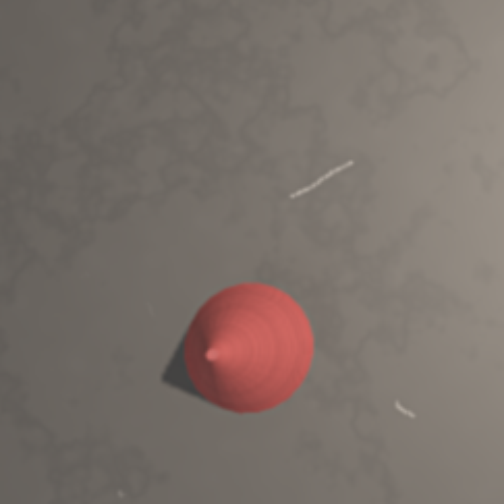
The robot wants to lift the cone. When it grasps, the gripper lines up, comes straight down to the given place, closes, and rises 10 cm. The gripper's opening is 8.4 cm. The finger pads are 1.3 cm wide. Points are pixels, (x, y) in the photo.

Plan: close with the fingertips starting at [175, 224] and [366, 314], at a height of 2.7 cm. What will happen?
The fingers miss it, and close on air.
